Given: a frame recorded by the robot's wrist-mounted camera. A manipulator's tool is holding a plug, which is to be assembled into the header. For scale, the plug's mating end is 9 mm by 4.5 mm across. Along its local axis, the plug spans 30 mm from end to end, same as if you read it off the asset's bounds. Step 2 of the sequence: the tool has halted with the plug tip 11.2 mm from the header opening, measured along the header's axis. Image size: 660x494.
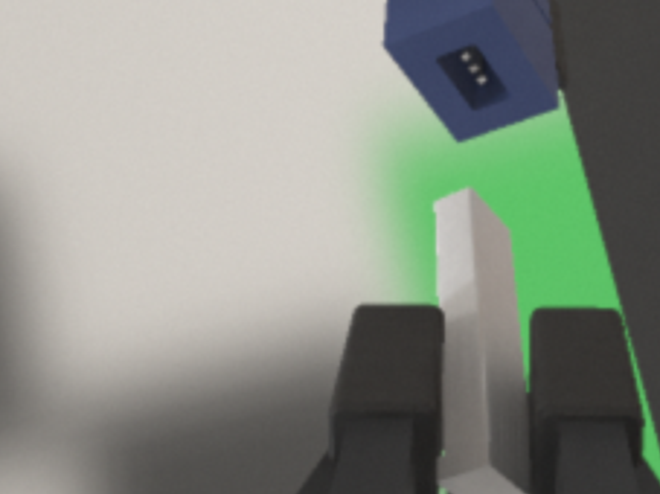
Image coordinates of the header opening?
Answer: x=474, y=78
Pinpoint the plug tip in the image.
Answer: x=473, y=215
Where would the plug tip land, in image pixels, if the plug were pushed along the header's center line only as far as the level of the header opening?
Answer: x=471, y=135
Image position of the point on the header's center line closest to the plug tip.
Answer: x=475, y=157
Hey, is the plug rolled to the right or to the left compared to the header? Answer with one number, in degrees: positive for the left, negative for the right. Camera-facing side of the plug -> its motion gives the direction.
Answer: 2
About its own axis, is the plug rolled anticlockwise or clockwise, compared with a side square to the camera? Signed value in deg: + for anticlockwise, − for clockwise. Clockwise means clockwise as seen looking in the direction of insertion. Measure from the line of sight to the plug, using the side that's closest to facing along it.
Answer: 26
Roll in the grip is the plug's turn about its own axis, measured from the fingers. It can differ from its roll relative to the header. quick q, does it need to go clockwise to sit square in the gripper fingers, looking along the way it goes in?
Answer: yes
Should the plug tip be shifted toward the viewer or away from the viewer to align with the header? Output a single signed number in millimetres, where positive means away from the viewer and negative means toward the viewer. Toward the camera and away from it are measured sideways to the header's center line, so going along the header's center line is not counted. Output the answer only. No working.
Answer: -9.3
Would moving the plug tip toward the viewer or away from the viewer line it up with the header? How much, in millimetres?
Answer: toward, 9.3 mm
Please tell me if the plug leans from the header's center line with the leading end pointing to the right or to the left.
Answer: left
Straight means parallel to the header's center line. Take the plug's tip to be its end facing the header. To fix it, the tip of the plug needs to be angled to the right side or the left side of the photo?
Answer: It needs to be angled to the right side.
